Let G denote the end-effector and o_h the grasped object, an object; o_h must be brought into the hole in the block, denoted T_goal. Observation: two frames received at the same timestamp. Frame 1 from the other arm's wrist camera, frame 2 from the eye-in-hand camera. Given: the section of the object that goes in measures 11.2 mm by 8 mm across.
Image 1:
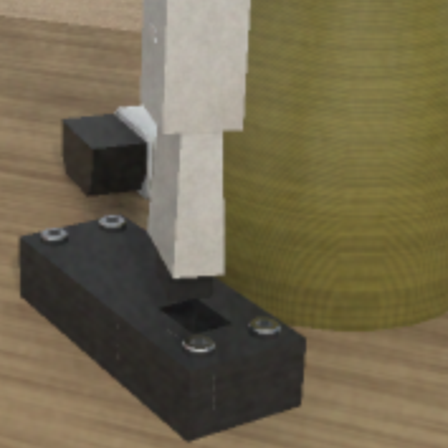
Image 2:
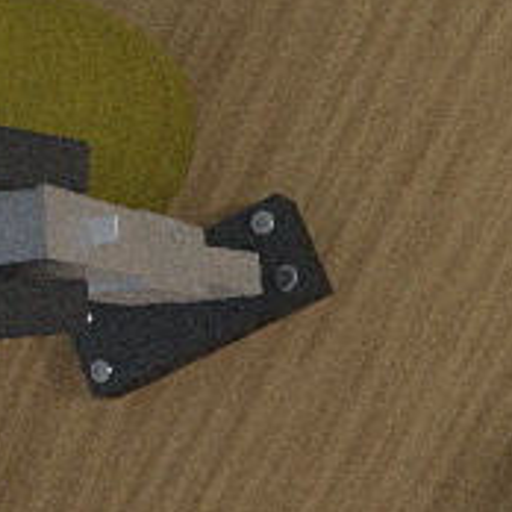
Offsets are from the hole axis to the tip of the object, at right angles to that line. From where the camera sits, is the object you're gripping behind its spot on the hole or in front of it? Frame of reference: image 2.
In front
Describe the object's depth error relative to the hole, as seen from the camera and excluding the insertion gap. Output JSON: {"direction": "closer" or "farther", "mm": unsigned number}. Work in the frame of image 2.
{"direction": "closer", "mm": 2.2}
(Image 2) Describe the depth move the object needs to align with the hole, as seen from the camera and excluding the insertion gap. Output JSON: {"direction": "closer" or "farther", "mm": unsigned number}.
{"direction": "farther", "mm": 2.2}
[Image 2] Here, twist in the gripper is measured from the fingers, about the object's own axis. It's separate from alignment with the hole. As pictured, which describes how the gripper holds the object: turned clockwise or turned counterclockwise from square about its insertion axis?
It's held turned counterclockwise from square.
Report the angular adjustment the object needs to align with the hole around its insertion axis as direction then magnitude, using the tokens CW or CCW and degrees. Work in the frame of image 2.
CCW 20
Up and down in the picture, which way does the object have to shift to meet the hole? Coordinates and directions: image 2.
Up
